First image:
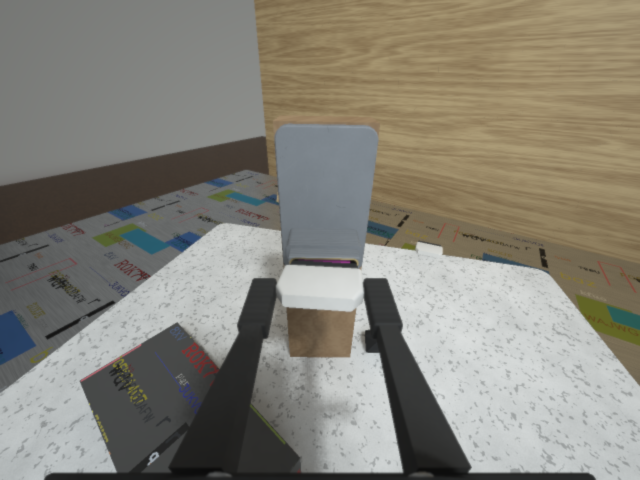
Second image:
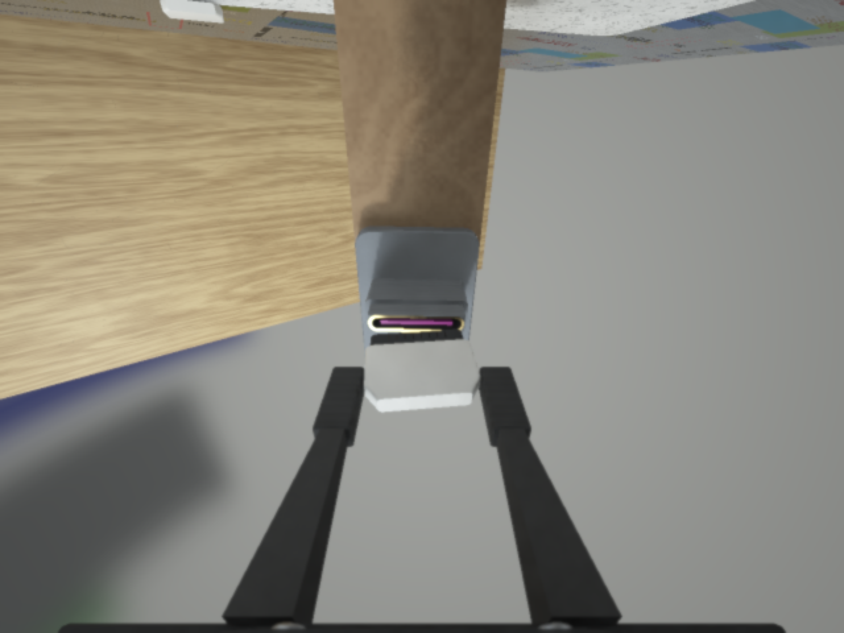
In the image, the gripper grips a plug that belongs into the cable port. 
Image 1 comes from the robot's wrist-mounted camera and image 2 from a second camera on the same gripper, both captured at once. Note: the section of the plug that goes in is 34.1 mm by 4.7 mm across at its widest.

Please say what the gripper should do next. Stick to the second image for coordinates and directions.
Tilt the plug's tail end 6 deg left and 7 deg closer to the camera, pivoting on its leading end. Move the plug 2.2 mm closer to the camera. Then slide it straight in.
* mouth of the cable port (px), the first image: (324, 263)
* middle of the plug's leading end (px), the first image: (324, 265)
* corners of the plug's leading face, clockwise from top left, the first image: (291, 259), (357, 263), (356, 271), (291, 267)
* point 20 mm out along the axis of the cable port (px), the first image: (324, 289)
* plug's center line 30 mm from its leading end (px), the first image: (317, 302)
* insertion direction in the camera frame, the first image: [0.00, -0.52, 0.85]
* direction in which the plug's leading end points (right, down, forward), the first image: [0.10, -0.40, 0.91]
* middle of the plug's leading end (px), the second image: (416, 335)
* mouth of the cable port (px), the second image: (416, 323)
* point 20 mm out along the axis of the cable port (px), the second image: (415, 356)
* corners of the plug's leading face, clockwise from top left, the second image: (371, 333), (461, 328), (460, 337), (372, 343)
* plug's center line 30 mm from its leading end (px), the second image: (425, 402)
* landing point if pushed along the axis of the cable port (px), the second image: (416, 328)
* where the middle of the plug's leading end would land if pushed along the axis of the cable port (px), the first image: (323, 260)
